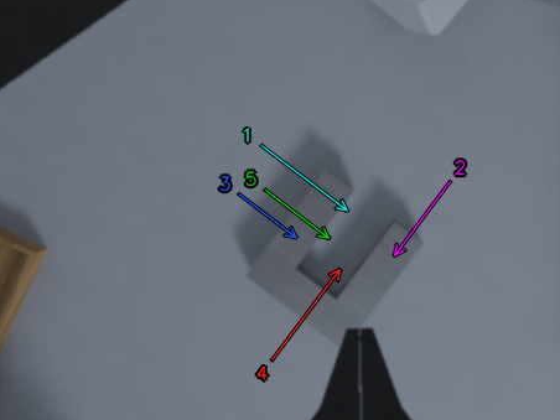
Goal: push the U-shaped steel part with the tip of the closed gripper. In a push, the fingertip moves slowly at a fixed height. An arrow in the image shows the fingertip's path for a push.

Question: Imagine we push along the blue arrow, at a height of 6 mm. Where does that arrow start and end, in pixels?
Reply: From [238, 194] to [295, 237]

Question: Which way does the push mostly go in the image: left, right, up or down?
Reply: right

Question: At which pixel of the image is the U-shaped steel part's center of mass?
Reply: [330, 263]

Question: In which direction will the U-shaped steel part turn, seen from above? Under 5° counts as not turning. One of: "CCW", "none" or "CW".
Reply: none
